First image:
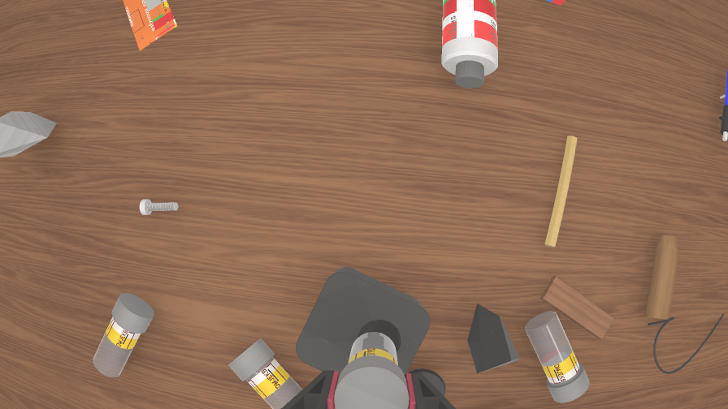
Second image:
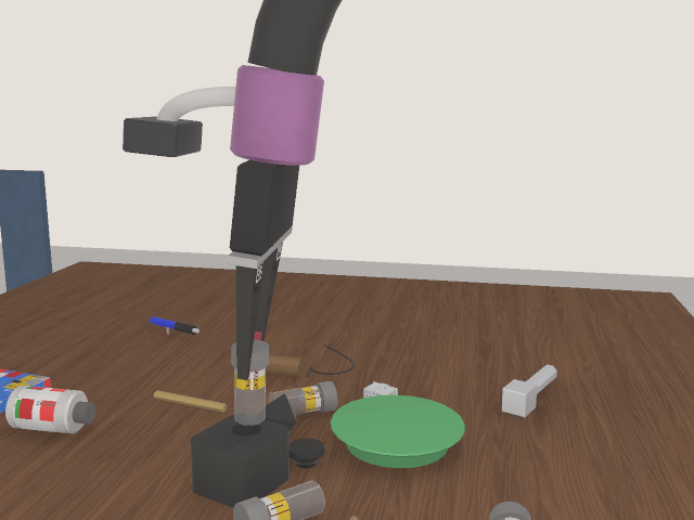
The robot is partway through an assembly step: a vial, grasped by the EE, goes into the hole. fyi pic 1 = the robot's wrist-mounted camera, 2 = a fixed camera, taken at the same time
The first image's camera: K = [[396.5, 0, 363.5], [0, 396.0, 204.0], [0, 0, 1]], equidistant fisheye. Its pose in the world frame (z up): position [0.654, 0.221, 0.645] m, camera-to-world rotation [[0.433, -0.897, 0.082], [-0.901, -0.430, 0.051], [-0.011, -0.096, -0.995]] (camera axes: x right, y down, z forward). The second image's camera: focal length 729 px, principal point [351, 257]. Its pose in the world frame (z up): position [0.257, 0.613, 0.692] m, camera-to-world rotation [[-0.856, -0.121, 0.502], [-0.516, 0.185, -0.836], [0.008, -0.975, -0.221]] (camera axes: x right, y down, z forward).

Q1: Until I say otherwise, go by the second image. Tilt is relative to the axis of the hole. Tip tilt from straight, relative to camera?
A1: 2° away from the camera.

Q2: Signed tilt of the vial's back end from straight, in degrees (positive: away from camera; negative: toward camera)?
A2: -2°

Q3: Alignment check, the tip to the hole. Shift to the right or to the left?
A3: Left

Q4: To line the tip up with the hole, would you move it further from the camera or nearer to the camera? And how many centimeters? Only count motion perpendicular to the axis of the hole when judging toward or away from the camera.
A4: 0.41 cm further

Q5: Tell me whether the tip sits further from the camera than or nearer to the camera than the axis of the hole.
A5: Nearer
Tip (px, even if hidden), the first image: [373, 352]
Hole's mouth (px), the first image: [379, 340]
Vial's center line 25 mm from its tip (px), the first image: [372, 368]
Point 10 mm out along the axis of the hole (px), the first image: [379, 345]
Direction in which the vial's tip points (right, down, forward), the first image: [0.04, 0.06, 1.00]
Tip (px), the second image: [249, 419]
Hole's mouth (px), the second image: [246, 429]
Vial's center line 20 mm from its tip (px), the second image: [250, 395]
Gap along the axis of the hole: 1.04 cm
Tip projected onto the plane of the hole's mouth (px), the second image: [250, 431]
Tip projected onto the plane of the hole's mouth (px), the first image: [373, 347]

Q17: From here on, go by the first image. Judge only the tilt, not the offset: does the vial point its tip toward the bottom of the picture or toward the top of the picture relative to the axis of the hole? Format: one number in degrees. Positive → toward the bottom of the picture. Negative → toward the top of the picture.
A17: -2

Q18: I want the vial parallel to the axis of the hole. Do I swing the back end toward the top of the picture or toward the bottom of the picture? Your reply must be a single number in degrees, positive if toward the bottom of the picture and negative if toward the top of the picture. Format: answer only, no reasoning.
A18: -2
